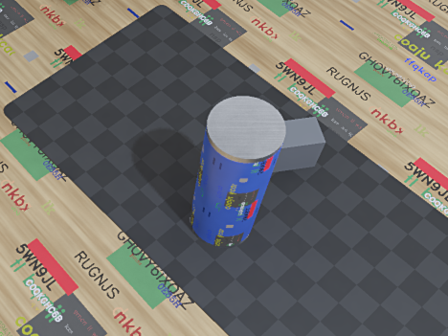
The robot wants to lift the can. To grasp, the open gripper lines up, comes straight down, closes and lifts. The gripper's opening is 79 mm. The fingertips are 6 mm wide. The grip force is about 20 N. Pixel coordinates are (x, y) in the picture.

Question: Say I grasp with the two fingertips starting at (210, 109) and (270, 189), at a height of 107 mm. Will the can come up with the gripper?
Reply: Yes.
